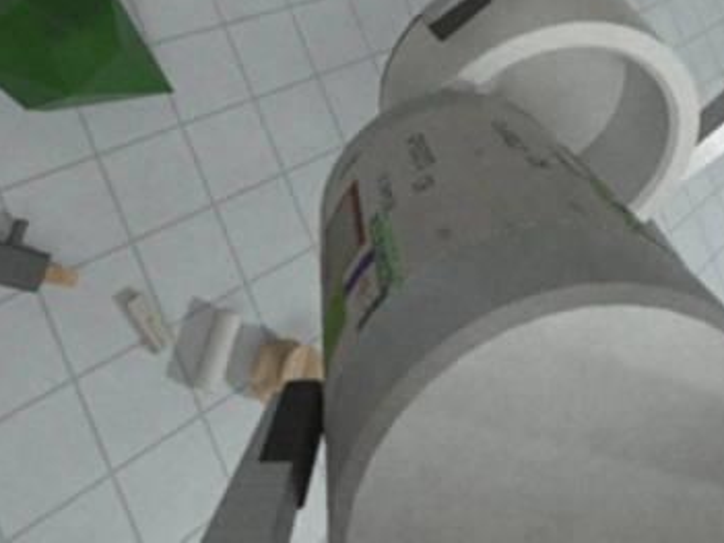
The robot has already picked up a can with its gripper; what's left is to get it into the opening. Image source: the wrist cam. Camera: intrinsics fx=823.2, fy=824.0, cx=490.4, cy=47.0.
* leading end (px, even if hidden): (450, 214)
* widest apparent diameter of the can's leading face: 244 px
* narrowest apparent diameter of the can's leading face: 223 px
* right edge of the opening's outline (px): (670, 107)
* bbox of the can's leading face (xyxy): [327, 96, 566, 325]
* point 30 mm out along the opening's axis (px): (598, 235)
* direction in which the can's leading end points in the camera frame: [-0.21, -0.18, 0.96]
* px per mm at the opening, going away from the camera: 2.6
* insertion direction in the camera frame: [-0.28, -0.50, 0.82]
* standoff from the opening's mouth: 12.4 mm
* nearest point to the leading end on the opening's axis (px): (572, 189)
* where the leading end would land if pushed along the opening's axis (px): (439, 183)
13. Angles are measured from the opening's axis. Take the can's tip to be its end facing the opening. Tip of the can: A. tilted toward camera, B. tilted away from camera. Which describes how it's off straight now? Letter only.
B
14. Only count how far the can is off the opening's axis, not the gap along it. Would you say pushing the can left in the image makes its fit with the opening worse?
Yes
